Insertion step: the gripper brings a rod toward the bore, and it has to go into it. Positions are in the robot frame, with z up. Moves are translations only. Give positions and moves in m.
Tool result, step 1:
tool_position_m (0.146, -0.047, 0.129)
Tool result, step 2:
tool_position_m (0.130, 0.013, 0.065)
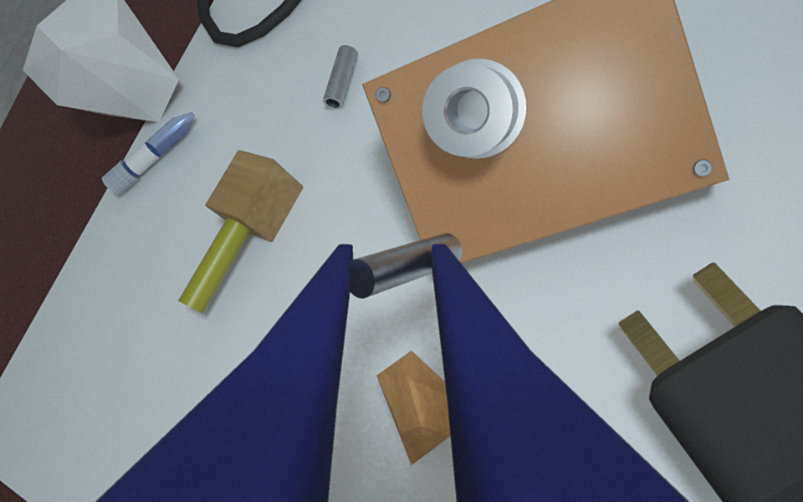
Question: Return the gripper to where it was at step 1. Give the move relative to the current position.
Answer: (0.016, -0.060, 0.064)
